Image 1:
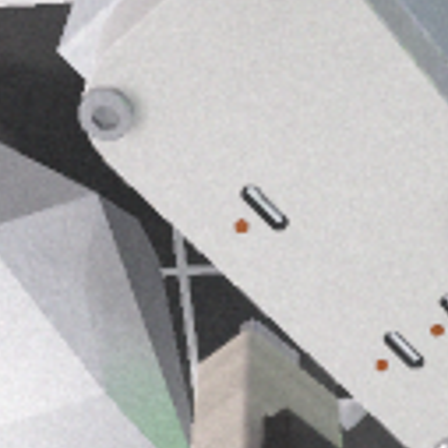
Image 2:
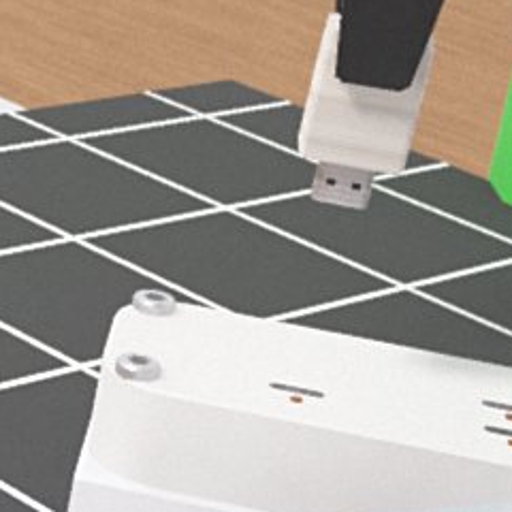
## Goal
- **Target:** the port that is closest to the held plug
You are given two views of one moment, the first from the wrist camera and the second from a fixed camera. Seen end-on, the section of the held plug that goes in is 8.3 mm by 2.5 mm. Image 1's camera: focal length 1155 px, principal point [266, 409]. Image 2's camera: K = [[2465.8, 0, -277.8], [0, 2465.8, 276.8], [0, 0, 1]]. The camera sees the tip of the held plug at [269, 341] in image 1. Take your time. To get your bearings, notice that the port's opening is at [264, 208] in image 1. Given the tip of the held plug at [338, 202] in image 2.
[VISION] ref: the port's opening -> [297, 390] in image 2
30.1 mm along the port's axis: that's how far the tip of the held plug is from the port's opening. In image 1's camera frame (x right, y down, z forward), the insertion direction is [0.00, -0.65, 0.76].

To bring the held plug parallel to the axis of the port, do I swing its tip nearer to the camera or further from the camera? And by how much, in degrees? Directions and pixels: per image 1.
Further, 2.5°
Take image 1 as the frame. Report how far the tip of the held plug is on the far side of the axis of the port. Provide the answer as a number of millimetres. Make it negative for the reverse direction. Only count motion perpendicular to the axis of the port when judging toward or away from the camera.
-0.5
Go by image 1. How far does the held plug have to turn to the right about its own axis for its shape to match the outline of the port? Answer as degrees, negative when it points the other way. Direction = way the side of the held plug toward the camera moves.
3.3
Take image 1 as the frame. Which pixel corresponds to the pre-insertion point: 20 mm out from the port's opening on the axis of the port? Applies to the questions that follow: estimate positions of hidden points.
[264, 294]
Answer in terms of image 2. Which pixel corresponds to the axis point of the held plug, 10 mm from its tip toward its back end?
[354, 138]
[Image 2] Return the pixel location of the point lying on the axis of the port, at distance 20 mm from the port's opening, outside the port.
[323, 267]
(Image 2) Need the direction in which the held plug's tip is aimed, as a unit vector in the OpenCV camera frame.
[-0.13, 0.91, 0.40]
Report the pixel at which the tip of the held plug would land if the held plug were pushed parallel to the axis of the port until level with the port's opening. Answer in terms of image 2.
[297, 388]
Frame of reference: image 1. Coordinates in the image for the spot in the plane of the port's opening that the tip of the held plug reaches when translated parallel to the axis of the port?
[269, 205]
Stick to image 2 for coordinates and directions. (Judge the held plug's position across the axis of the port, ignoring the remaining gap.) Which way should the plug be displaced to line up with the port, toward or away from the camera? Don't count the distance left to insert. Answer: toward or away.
toward
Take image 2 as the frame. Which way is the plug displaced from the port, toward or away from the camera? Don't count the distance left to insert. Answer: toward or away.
away
